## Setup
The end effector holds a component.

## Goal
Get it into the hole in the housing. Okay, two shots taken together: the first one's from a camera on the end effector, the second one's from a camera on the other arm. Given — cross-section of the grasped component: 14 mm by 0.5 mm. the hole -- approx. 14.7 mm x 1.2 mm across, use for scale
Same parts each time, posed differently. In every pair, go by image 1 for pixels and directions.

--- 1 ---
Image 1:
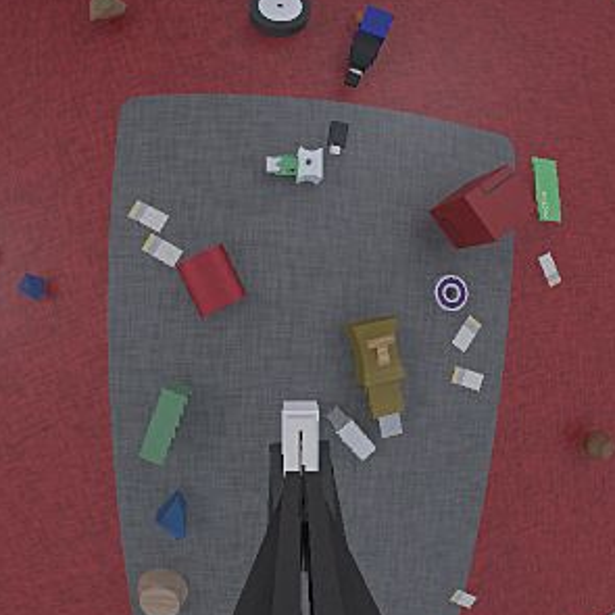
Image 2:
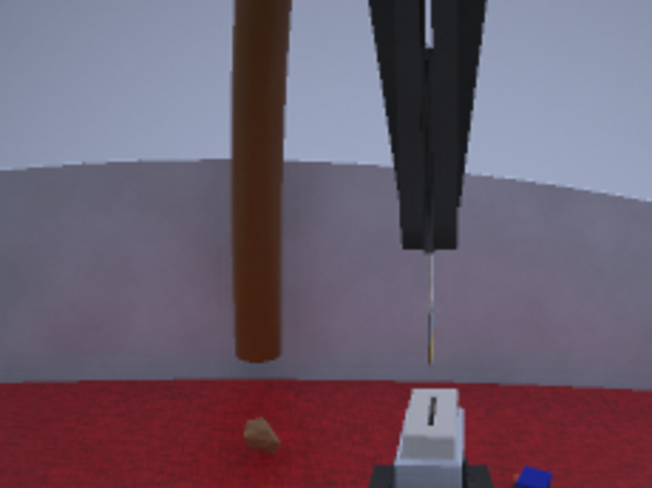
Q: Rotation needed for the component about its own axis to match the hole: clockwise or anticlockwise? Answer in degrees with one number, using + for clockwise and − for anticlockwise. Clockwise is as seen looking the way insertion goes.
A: 0

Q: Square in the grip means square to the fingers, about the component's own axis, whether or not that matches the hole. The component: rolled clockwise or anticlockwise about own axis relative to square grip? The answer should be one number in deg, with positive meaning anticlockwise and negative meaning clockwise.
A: 0

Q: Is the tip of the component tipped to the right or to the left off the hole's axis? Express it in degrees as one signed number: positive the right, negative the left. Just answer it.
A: 0

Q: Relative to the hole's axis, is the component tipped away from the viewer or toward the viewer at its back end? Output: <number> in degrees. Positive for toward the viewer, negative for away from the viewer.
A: 0

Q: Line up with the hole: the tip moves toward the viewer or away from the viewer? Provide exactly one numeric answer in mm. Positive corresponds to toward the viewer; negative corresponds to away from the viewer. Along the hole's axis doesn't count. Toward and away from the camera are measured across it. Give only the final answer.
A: 0.0
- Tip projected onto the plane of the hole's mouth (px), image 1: [300, 449]

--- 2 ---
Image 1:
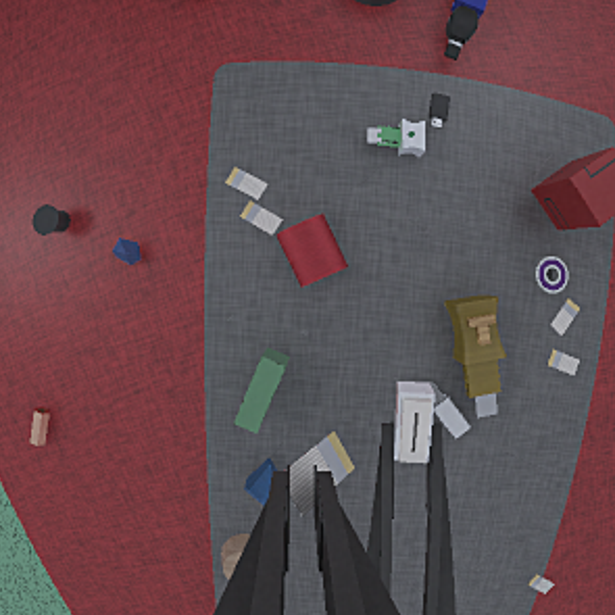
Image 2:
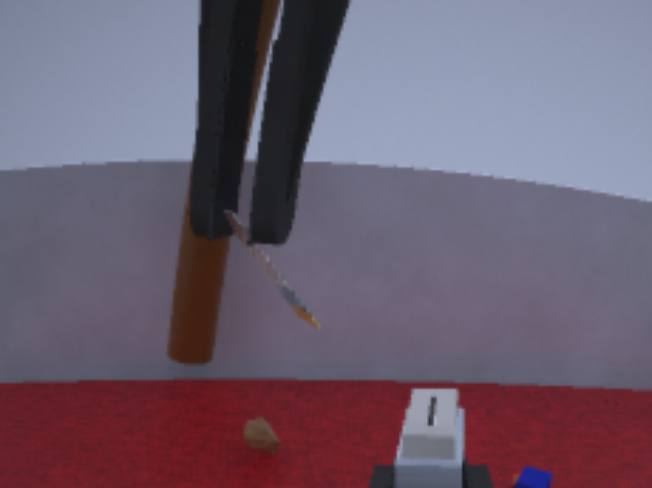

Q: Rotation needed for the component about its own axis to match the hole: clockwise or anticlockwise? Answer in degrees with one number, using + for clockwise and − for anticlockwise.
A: 32

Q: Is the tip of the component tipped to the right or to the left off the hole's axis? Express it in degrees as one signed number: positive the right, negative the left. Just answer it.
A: 29

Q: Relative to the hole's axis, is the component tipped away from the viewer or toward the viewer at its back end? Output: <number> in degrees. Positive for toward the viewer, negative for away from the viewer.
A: -12
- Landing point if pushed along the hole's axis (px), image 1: [348, 430]
